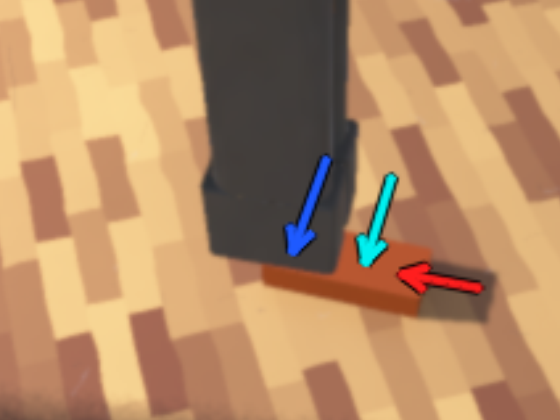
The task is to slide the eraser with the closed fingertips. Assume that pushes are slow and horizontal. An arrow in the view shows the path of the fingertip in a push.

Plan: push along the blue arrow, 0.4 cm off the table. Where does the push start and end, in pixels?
From [326, 159] to [293, 251]

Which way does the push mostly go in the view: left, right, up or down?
down

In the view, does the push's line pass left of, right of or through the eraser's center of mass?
Left of it

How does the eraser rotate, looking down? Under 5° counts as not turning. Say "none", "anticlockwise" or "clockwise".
anticlockwise
